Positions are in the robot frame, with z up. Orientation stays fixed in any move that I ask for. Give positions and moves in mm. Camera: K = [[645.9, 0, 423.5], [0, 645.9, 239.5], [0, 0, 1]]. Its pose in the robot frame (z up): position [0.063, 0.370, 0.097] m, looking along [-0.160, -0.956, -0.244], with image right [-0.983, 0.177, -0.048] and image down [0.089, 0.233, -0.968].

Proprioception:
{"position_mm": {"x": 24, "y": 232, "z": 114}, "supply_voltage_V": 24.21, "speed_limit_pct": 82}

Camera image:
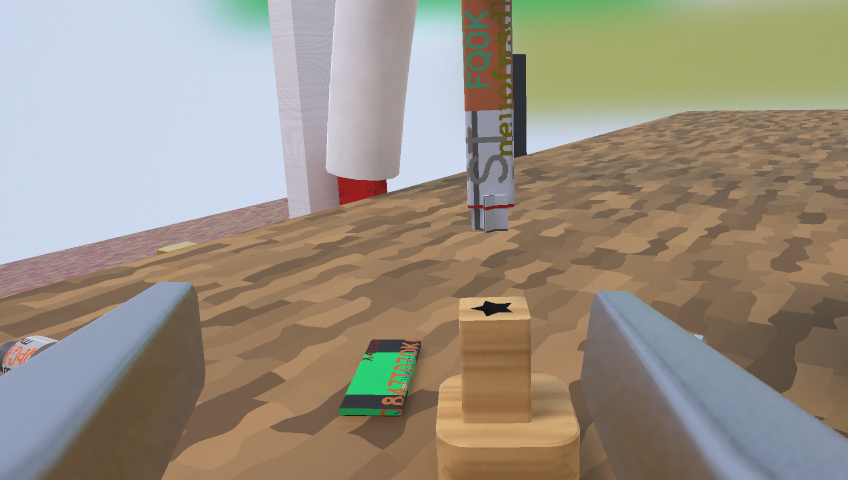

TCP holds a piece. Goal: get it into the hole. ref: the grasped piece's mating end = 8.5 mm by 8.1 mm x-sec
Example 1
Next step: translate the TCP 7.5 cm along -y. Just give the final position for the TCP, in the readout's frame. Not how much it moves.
{"x": 24, "y": 157, "z": 114}
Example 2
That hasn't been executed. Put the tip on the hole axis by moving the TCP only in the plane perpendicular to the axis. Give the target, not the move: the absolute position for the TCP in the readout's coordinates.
{"x": 24, "y": 232, "z": 114}
